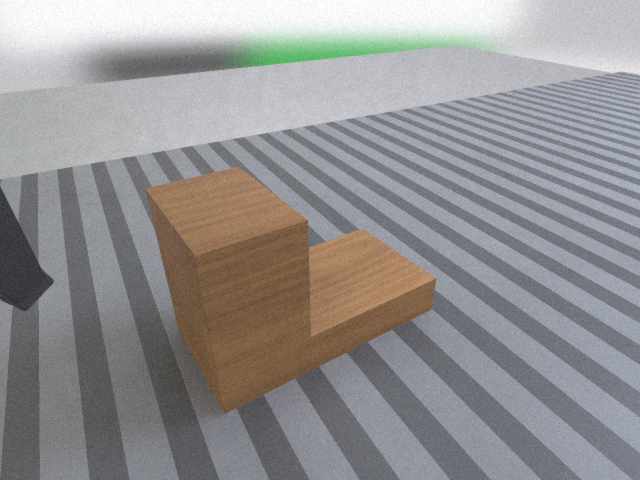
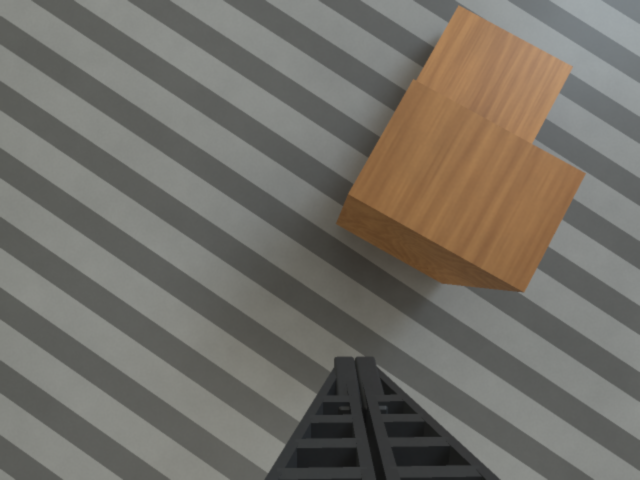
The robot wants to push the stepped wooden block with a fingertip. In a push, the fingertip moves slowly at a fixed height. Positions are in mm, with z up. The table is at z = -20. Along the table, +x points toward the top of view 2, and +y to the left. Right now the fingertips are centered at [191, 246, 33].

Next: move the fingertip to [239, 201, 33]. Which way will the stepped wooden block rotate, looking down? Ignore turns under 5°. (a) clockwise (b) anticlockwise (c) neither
b

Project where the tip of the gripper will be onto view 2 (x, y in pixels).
[508, 201]
